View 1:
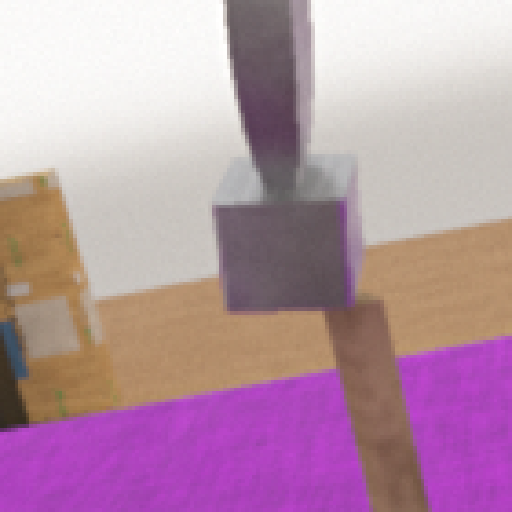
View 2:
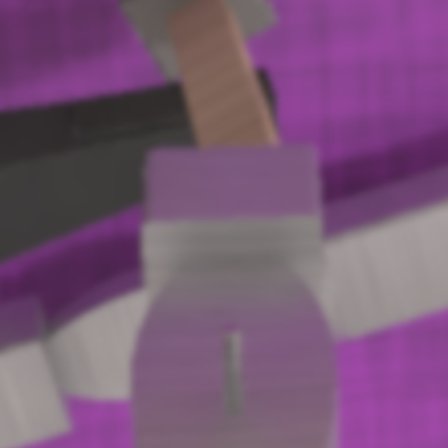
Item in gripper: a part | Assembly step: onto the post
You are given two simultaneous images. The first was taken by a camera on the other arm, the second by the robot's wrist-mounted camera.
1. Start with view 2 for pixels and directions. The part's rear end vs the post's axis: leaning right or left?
left
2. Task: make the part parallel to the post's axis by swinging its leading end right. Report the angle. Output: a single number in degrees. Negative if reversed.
-10
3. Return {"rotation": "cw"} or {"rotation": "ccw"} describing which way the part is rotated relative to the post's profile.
{"rotation": "cw"}
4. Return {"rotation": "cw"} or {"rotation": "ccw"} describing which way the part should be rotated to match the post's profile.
{"rotation": "ccw"}
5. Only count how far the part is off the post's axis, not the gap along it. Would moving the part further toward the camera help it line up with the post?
No
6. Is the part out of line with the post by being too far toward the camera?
Yes
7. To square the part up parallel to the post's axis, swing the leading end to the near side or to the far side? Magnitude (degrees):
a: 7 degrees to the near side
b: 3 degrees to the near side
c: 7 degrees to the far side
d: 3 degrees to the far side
c
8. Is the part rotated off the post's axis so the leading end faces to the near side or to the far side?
near side
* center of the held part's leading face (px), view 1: (297,283)
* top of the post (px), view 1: (351,298)
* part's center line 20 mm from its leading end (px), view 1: (274,56)
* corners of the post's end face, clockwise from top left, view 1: (320,299), (357,289), (382,297), (344,309)
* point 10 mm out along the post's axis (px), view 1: (326,191)
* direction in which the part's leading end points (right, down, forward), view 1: [0.04, 0.88, 0.47]
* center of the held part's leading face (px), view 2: (233,199)
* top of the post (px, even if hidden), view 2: (263,222)
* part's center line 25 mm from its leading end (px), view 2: (235,415)
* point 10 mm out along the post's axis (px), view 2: (281,281)
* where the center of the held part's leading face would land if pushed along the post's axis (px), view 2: (229,183)
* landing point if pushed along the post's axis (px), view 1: (304,314)
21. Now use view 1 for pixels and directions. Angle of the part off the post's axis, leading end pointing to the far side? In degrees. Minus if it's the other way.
9
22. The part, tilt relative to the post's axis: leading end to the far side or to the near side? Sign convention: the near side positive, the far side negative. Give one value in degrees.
-9
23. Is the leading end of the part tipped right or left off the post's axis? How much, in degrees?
left, 8 degrees
